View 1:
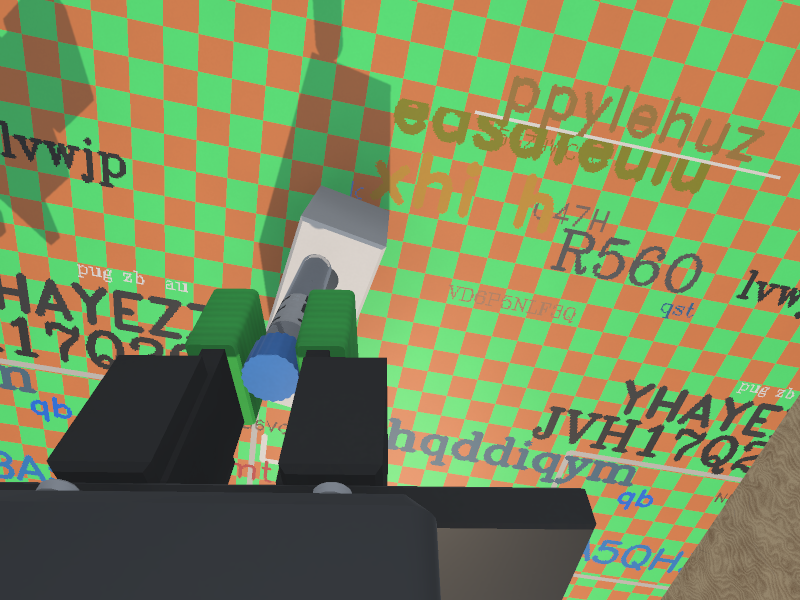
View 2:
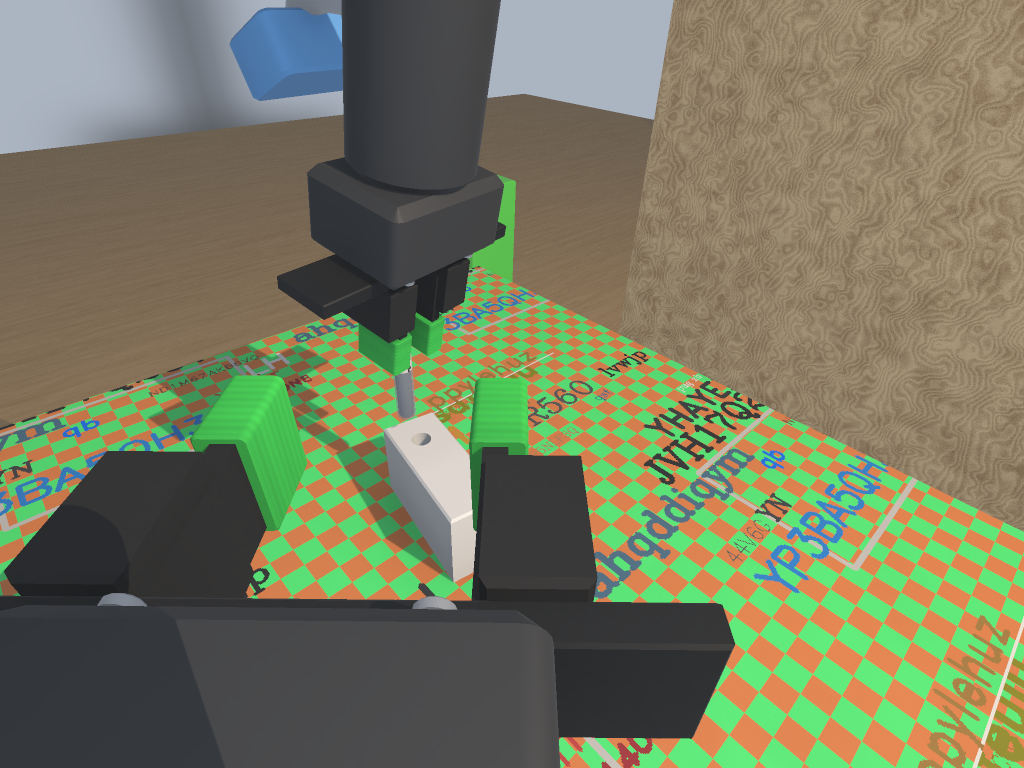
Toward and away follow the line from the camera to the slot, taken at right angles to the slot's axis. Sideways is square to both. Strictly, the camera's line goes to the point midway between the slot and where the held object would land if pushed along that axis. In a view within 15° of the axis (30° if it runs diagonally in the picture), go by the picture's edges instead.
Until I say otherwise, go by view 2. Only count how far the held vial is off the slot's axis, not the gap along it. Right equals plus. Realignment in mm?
6.0 mm

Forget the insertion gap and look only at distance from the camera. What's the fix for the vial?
Move it toward the camera.
